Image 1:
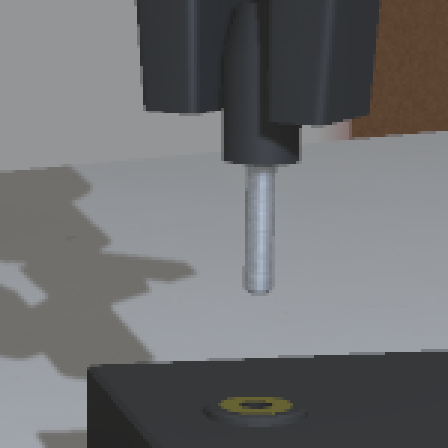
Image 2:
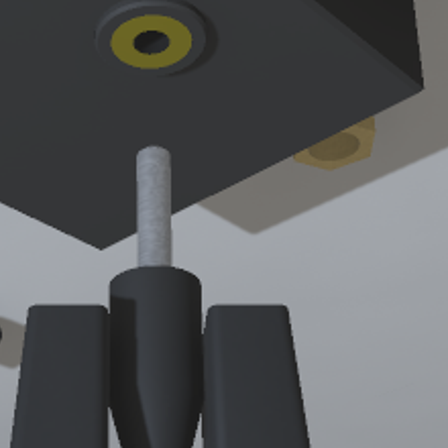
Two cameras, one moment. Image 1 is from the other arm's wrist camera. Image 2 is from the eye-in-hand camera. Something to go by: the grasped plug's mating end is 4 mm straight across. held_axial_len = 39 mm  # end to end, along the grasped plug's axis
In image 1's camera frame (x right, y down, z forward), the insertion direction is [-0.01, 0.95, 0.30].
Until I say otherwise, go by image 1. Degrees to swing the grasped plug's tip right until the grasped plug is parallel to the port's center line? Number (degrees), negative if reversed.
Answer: 0

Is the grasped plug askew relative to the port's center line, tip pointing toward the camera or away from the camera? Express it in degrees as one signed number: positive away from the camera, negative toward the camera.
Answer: 0

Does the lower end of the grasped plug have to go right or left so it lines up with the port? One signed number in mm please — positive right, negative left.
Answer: -0.1
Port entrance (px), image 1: (255, 405)
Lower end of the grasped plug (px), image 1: (258, 292)
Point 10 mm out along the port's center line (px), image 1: (257, 334)
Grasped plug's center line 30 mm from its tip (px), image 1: (262, 69)
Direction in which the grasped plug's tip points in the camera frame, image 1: [-0.02, 0.95, 0.31]
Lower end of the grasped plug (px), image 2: (153, 152)
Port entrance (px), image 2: (151, 42)
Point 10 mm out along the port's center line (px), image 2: (152, 110)
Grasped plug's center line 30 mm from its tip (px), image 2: (155, 384)
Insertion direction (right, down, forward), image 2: [0.00, -0.93, 0.36]
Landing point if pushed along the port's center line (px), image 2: (151, 43)
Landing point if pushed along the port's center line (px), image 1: (256, 405)
